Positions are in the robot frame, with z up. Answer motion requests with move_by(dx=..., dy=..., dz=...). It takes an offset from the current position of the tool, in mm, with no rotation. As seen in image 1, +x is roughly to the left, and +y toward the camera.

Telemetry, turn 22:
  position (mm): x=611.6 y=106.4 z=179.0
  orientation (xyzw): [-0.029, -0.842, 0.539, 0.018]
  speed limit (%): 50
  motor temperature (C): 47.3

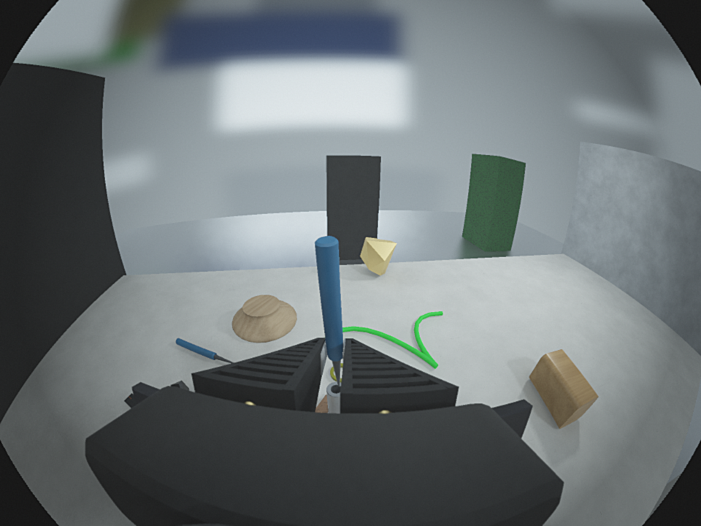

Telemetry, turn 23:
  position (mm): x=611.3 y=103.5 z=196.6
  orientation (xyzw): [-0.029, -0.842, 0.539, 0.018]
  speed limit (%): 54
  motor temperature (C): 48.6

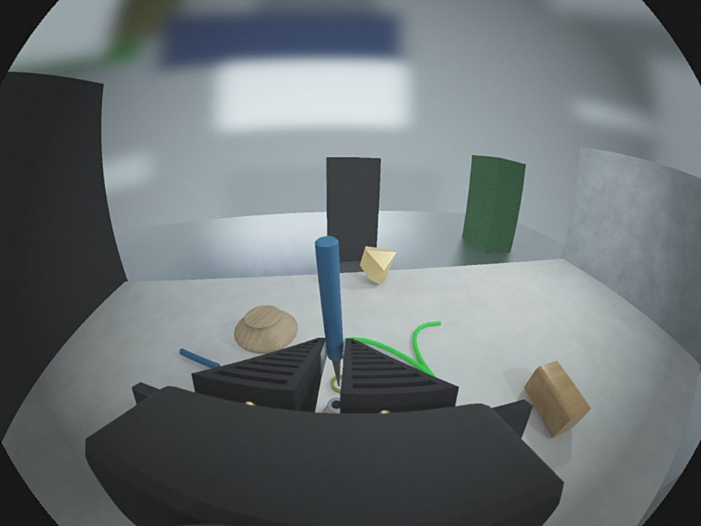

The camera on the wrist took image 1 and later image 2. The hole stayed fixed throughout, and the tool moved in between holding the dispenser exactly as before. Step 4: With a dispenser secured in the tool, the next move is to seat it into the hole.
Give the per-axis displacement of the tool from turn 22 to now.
x=-0.3 y=-2.9 z=17.6

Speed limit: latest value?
54%

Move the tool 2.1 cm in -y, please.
move_by(dx=0.0, dy=-21.0, dz=0.0)
